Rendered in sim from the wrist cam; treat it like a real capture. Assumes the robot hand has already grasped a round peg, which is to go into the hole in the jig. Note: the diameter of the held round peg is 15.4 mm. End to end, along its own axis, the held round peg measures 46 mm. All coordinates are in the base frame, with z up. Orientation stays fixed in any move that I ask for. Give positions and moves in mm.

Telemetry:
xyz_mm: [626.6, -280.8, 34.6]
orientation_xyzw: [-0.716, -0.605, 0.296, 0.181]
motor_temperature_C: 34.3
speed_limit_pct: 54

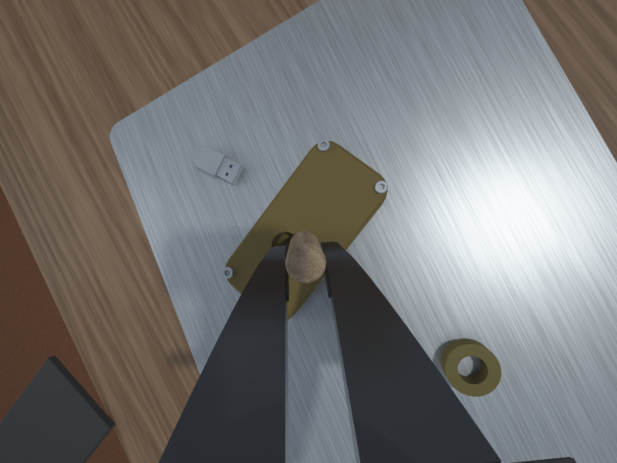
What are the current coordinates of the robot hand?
[626.6, -280.8, 34.6]
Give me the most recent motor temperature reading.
34.3 C
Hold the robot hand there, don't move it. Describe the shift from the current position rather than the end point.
[0.0, 0.0, 0.0]
